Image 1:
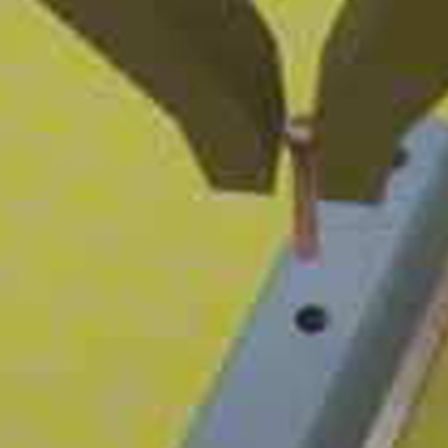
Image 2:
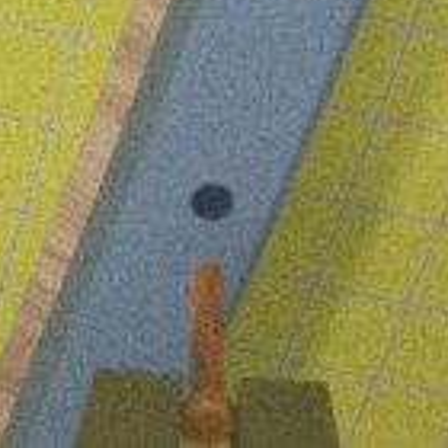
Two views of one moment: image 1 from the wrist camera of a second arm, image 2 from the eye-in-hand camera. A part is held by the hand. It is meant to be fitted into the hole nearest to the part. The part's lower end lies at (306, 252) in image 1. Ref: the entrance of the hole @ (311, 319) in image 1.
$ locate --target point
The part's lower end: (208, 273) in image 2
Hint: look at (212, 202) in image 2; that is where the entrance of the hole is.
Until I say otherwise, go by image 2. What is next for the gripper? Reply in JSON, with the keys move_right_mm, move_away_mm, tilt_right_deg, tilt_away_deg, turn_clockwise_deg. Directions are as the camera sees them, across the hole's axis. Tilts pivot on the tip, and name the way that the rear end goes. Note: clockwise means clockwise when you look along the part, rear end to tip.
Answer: {"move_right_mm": 0.3, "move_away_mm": 0.3, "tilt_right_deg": 0, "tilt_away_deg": 0, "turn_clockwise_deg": 0}
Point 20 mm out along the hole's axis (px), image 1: (308, 223)
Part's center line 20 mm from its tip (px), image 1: (303, 147)
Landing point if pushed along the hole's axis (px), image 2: (209, 200)
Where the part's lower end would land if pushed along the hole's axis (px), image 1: (309, 317)
